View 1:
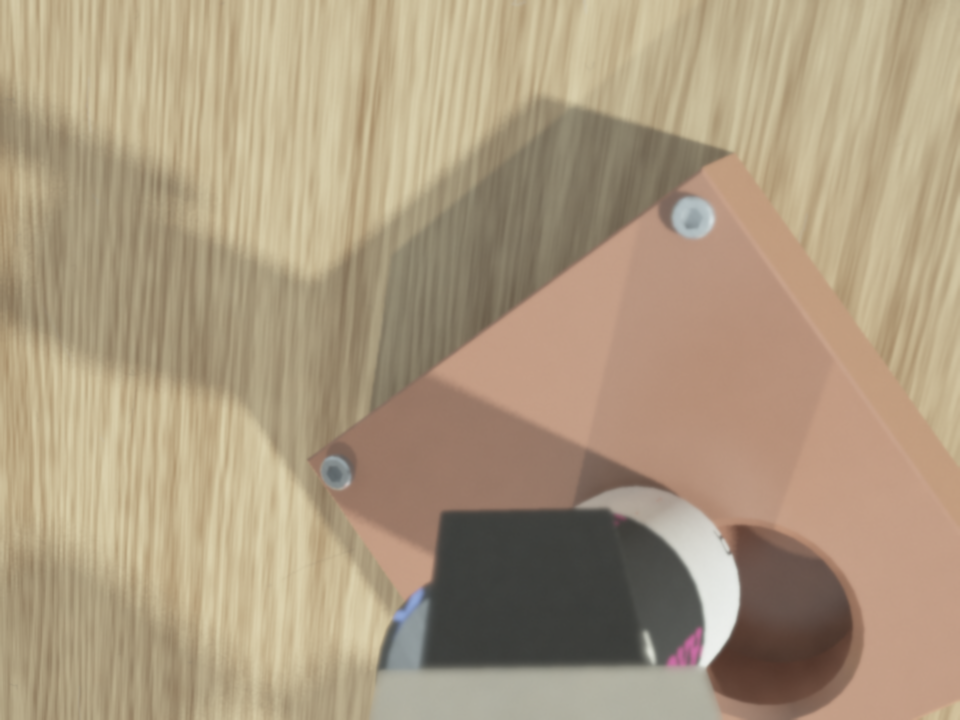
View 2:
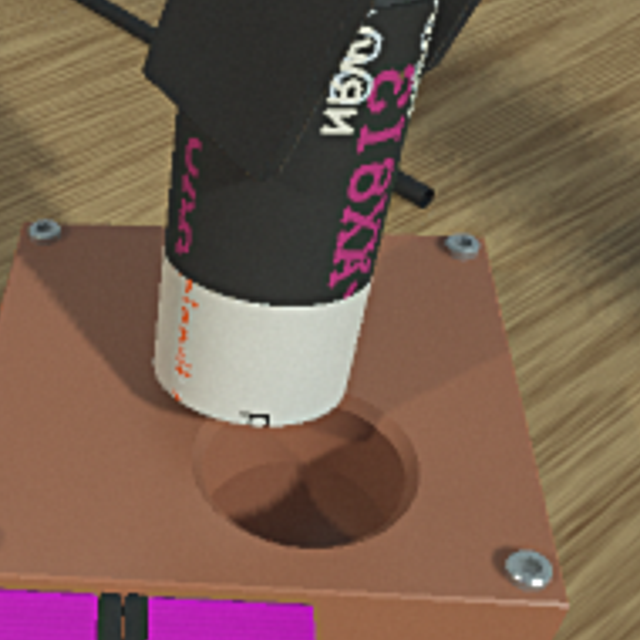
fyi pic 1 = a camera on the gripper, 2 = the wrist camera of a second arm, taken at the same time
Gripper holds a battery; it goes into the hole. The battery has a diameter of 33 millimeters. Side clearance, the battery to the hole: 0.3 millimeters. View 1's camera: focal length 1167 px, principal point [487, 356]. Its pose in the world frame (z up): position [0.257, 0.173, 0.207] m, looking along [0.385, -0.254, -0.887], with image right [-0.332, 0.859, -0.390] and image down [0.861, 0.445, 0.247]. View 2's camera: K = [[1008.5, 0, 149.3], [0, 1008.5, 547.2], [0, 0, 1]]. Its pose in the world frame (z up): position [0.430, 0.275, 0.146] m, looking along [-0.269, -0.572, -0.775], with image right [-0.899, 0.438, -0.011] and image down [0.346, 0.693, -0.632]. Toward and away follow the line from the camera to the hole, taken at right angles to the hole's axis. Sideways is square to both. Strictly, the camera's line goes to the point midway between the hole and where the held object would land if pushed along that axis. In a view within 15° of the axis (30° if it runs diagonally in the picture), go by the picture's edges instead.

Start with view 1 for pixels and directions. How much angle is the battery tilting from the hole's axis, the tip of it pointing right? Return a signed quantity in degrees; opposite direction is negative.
6
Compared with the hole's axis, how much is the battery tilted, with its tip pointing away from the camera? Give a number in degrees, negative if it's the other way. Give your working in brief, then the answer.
Tip at [642, 582]
10 mm back along its center line: [623, 597]
If it were straight, that would be at [626, 608]
The difference has a component of 7.8 px towards the camera
At about 5.34 px/mm, that's 7.8 / 5.34 = 1.5 mm
Its tail end leans asin(1.5 / 10) = 9° that way, so its tip points away from the camera
Answer: 9
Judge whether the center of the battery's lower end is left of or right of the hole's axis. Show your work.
Tip at [642, 582], hole at [748, 621]
Gap along the axis ≈ 5.1 mm
Pushed straight in, it lands at [650, 570]
Its miss has a component of 110.5 px left
Scale that way ≈ 6.02 px/mm
Offset = 110.5 / 6.02 = 18.4 mm
Answer: Left
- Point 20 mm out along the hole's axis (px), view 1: [723, 679]
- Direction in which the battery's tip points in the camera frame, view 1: [0.43, -0.07, 0.90]
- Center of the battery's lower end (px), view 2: [249, 372]
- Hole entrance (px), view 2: [304, 461]
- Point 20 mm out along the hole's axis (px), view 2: [319, 368]
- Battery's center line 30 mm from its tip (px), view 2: [277, 202]
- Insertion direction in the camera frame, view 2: [0.01, 0.63, 0.77]
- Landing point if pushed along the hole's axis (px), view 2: [247, 394]
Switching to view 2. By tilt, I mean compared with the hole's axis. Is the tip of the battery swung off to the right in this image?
No.
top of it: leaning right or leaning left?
right
